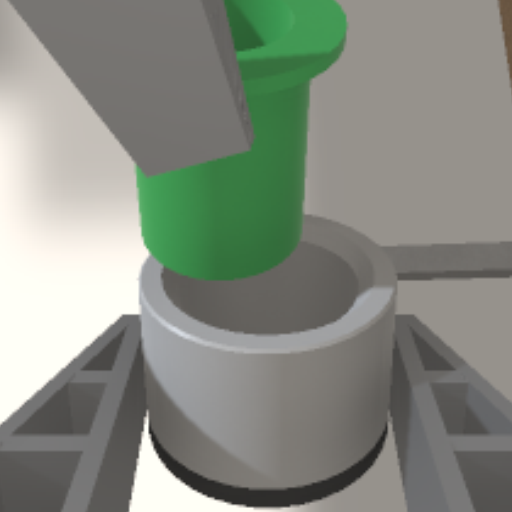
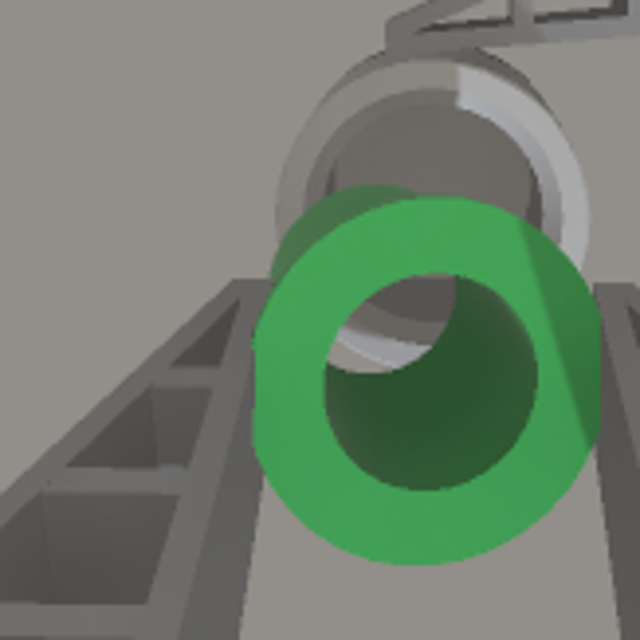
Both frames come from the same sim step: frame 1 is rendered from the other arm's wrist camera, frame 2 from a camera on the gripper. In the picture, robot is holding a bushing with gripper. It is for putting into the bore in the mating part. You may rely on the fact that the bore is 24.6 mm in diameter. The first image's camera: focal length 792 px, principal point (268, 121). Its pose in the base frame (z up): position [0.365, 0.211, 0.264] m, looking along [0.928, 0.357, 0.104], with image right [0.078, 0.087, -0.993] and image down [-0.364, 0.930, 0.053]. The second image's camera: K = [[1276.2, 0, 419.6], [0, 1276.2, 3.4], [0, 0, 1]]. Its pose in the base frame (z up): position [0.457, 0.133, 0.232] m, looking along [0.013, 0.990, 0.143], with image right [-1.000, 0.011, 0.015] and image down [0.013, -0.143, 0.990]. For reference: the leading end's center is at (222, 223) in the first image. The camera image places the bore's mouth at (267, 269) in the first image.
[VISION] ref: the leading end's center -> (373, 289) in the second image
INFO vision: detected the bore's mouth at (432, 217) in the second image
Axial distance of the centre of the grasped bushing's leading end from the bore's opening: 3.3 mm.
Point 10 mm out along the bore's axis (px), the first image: (267, 203)
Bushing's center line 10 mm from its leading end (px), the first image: (221, 166)
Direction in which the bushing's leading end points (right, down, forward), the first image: [-0.02, 0.84, 0.55]
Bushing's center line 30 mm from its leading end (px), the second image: (427, 374)
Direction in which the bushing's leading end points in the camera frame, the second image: [-0.19, -0.02, 0.98]
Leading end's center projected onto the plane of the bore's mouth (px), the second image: (375, 280)
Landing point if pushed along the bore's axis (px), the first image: (222, 243)
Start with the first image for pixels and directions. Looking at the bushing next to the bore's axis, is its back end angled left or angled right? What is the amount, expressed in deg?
Right, 1°
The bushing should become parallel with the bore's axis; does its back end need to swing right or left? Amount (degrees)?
Left, 1°
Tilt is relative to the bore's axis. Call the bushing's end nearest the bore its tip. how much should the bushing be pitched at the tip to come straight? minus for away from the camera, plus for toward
+12°
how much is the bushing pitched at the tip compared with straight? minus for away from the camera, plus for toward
-12°
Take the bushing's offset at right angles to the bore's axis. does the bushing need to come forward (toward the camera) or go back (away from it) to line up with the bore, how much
forward, 7.2 mm
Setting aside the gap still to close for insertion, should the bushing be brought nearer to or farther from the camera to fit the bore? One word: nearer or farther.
nearer
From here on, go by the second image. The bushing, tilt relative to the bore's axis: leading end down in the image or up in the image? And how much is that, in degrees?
Down, 2°
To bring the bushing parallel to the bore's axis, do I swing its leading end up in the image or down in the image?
Up
